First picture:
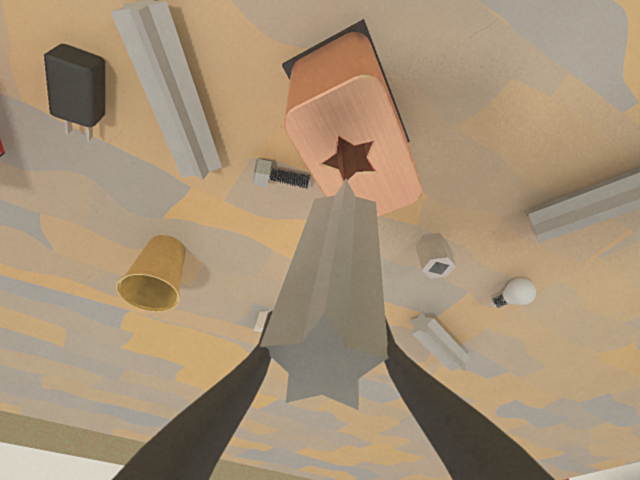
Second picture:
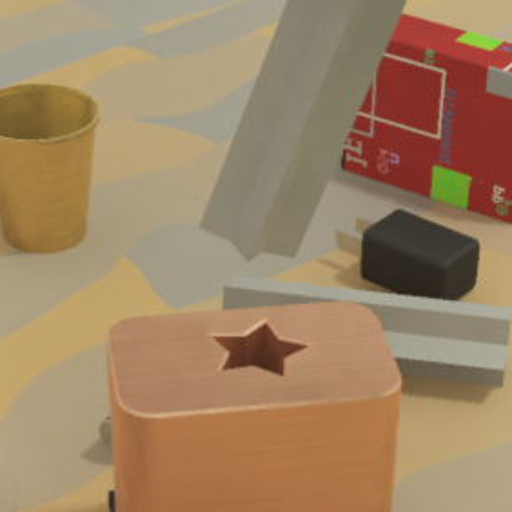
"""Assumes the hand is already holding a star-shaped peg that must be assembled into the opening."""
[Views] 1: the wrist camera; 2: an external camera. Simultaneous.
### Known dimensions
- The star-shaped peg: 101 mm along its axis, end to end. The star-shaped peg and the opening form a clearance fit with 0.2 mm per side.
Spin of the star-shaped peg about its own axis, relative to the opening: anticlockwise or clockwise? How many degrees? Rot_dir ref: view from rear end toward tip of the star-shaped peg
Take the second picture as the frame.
Clockwise, 27°
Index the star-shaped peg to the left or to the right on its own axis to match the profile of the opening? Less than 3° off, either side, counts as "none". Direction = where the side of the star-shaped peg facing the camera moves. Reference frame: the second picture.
Right
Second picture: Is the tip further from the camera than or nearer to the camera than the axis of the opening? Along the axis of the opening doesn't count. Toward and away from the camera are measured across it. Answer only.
Further
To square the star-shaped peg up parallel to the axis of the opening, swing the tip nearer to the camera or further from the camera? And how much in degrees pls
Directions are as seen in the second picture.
Further, 1°
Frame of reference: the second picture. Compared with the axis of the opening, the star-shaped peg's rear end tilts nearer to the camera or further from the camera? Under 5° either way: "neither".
neither
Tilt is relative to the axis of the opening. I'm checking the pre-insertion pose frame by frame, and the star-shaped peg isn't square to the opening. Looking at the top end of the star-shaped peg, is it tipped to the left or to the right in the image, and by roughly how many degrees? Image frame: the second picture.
To the right, about 20°
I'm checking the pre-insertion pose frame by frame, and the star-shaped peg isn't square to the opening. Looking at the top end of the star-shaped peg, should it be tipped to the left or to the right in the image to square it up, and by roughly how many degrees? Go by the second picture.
To the left, about 20°
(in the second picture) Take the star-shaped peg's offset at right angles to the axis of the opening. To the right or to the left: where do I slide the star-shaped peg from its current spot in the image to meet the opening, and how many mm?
To the right, 3.6 mm
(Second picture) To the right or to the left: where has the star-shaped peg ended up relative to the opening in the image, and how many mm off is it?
To the left, 3.6 mm
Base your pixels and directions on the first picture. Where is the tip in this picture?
(344, 209)
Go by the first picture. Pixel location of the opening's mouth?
(350, 160)
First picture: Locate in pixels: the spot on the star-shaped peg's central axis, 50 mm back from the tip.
(337, 260)
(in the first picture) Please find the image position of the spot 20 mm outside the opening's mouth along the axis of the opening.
(353, 183)
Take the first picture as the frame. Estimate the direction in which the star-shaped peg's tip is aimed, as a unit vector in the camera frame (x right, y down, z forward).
[0.11, -0.42, 0.90]
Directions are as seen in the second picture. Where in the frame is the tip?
(246, 234)
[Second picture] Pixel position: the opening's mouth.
(258, 348)
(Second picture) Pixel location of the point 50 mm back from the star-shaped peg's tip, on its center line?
(312, 76)
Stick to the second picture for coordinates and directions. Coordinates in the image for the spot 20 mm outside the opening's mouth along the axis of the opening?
(259, 288)
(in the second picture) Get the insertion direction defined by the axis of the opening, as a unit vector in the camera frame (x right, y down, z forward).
[-0.04, 0.76, 0.64]
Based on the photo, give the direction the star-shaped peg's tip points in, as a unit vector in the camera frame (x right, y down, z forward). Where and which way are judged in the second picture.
[-0.37, 0.72, 0.58]
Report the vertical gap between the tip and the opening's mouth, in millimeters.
33.7 mm
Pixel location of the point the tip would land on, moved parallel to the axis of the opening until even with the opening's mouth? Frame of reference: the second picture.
(246, 336)
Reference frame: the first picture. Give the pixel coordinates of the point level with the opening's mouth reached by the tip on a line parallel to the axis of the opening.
(341, 169)
